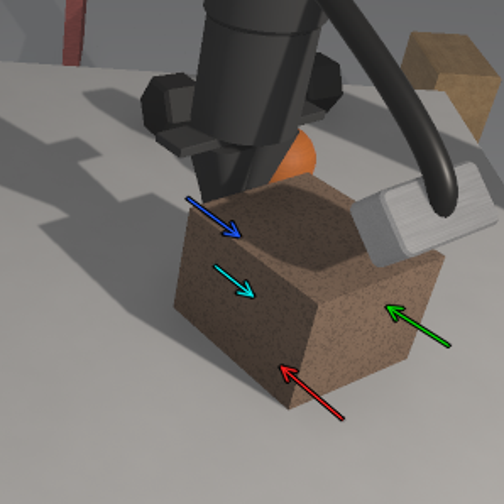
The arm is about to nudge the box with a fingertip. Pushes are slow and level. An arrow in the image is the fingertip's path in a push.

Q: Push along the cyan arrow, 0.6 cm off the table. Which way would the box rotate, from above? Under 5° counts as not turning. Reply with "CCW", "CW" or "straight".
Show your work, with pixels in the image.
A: The push goes from [215, 266] to [252, 295].
In the image, it goes mostly right.
The center of mass is at [298, 283]. Projected to the push's height, it's at [288, 324].
The push's line passes through the center of mass.
Pushing right, through the center of mass, slides it with almost no turn.
Answer: straight
